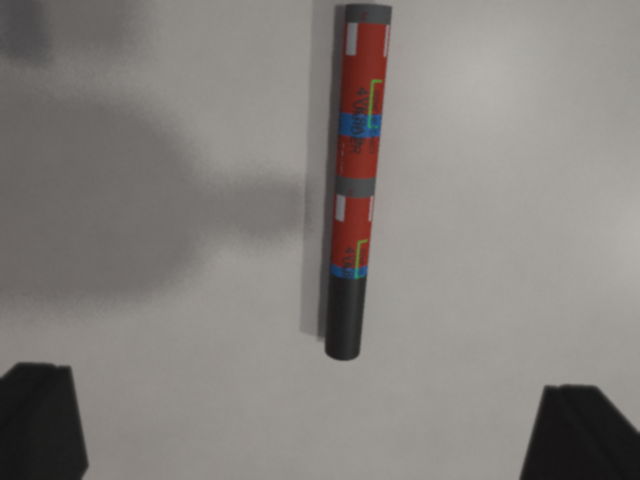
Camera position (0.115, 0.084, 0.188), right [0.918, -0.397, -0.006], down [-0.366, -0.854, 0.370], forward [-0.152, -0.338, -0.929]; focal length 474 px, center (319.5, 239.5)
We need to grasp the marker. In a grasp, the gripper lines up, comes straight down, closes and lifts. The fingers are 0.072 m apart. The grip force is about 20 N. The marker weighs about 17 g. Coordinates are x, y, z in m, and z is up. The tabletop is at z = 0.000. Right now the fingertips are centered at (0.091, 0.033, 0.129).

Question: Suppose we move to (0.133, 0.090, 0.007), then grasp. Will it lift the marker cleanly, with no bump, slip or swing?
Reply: Yes.

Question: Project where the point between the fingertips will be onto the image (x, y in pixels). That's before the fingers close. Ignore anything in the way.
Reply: (363, 11)

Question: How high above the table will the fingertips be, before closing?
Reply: 0.007 m
